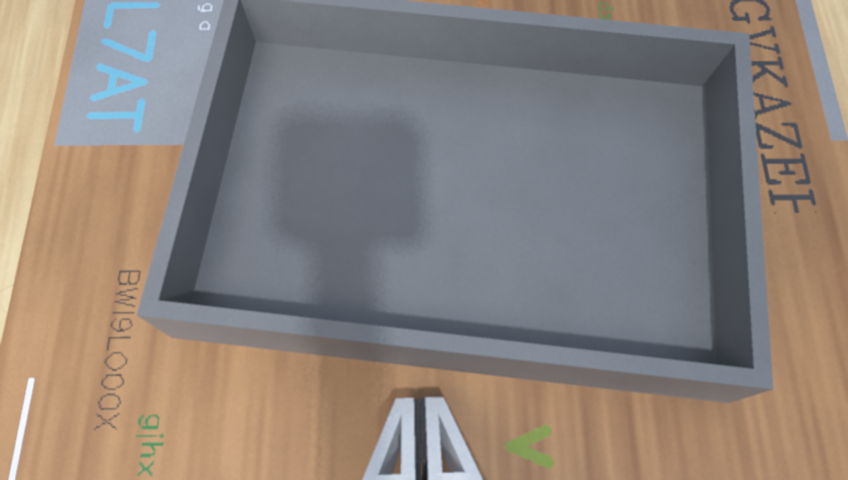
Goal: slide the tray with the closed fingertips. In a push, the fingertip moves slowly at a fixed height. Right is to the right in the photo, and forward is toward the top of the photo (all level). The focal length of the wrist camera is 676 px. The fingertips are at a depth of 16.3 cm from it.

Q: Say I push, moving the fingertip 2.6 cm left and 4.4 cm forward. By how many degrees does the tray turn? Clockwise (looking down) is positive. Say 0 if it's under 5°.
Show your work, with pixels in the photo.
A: The push goes from (419, 409) to (321, 239).
In the photo, it goes mostly up.
The center of mass is at (464, 190).
The push's line passes left of the center of mass.
Pushing up, left of the center of mass, turns it clockwise.
Answer: 23

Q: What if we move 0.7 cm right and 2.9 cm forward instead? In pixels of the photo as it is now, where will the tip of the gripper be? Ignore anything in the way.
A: (447, 294)

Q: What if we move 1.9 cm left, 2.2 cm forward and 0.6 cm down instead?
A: (346, 325)
